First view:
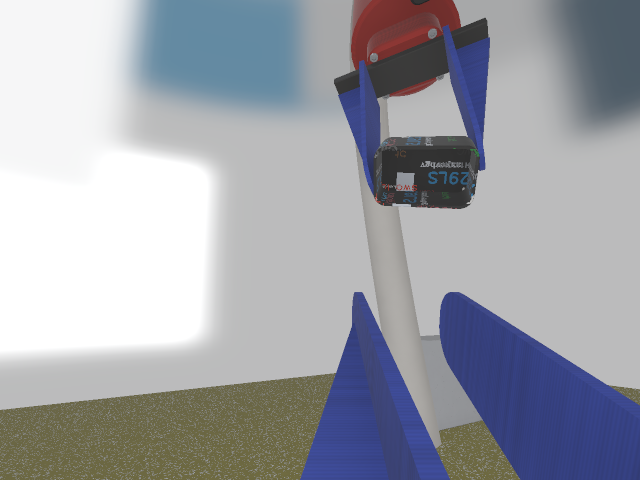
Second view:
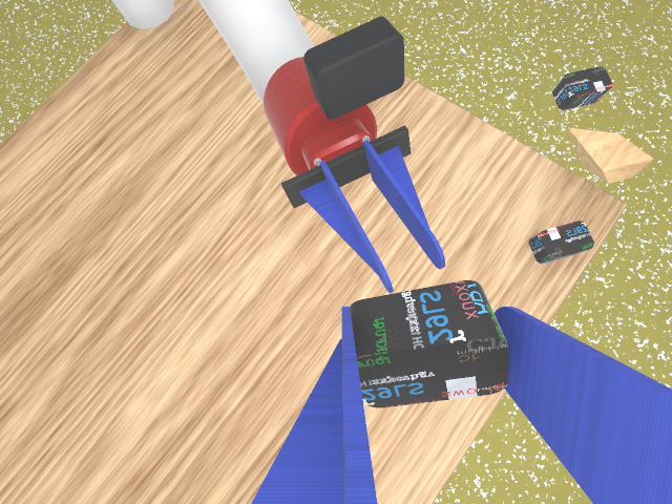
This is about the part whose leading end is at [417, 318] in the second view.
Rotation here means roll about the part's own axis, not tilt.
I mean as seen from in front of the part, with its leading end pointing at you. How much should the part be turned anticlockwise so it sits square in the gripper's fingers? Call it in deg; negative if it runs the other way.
16
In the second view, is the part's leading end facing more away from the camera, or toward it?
Away
